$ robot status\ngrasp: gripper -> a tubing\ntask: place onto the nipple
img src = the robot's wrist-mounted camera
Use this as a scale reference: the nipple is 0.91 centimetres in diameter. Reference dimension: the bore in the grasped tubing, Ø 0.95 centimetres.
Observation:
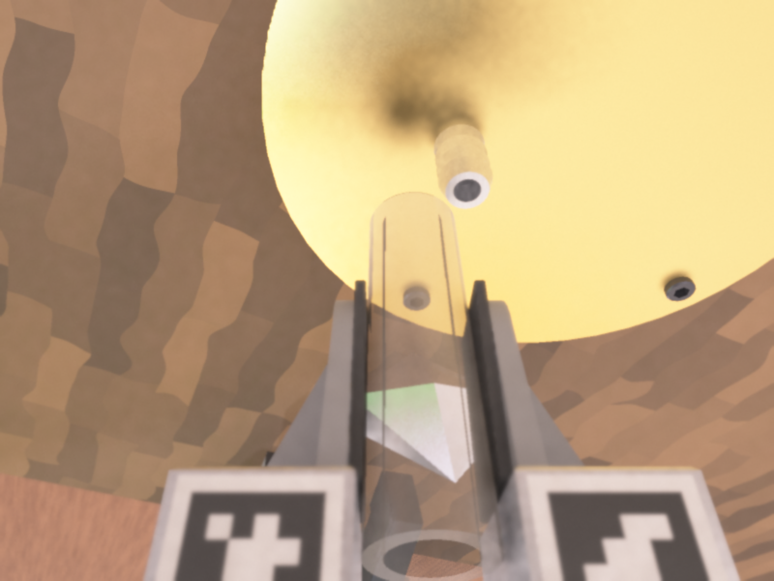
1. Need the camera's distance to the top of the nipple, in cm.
9.5 cm
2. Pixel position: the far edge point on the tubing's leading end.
[417, 258]
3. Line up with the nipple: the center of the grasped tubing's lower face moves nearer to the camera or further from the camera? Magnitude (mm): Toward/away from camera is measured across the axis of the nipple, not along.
Nearer, 1.8 mm
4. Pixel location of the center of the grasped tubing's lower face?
[412, 226]
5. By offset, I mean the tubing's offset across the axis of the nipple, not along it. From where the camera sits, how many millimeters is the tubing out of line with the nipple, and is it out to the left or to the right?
9.4 mm, to the left
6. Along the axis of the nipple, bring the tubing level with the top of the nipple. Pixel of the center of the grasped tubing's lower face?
[410, 207]
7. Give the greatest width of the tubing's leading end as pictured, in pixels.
86 px
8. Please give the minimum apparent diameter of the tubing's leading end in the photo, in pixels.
67 px
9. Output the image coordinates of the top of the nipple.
[467, 190]
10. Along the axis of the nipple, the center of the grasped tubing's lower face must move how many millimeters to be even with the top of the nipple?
4.9 mm
